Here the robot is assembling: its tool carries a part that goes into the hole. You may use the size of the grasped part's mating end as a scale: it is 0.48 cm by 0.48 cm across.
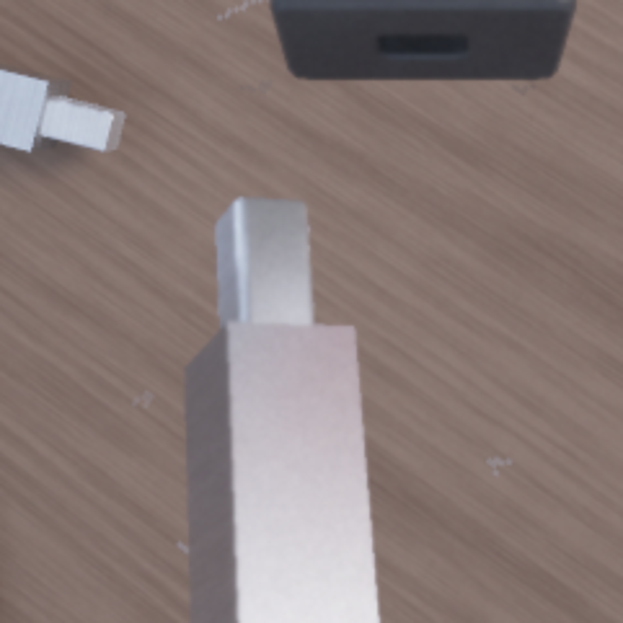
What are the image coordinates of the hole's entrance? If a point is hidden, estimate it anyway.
[423, 46]
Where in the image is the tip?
[260, 212]
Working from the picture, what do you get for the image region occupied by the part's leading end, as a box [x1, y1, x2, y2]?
[212, 195, 310, 229]
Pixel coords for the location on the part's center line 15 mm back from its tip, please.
[273, 460]
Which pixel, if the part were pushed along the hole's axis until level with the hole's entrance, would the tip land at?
[265, 75]
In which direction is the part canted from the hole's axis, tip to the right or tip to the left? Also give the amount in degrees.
5° left
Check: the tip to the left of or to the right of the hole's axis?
Left
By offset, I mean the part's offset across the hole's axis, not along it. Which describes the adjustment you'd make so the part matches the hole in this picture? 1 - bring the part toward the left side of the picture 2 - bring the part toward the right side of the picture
2
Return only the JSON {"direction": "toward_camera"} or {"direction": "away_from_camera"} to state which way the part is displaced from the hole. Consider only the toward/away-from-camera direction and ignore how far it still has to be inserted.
{"direction": "away_from_camera"}
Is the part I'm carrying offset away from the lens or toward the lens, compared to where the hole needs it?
It's offset away from the lens.
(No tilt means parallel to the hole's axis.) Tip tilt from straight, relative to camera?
12° away from the camera.
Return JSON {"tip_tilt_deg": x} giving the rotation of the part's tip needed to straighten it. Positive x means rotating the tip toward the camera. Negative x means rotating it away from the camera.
{"tip_tilt_deg": 12}
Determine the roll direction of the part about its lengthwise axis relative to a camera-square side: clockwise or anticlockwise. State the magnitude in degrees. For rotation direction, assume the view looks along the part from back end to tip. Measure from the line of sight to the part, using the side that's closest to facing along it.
20° clockwise
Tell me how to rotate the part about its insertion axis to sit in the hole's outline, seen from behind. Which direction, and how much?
Counterclockwise, 24 degrees
